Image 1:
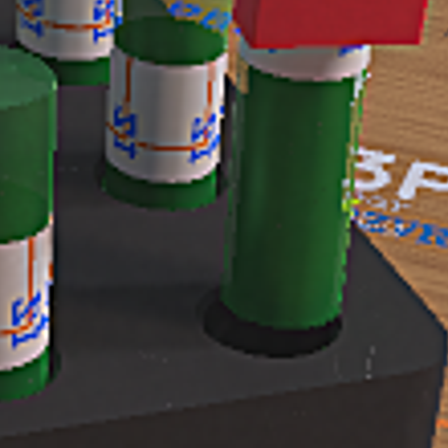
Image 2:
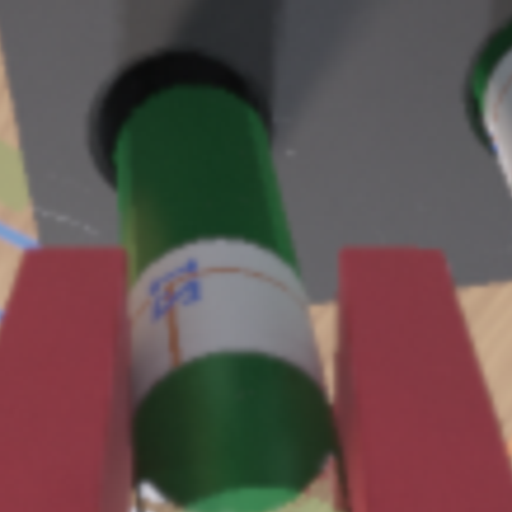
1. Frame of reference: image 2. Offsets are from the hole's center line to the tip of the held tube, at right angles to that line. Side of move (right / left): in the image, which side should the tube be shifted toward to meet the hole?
Left

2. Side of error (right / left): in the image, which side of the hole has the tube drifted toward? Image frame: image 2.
Right

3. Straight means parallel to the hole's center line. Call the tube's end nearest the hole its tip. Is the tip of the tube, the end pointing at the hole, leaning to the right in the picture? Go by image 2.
No

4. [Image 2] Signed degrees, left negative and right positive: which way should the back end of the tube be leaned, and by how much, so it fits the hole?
-3°

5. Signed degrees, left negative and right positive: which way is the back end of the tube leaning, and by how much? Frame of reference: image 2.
+3°

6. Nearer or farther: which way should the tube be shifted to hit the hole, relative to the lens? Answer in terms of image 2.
Nearer

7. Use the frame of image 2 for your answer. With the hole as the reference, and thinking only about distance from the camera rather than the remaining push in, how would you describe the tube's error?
Further from the camera than the target
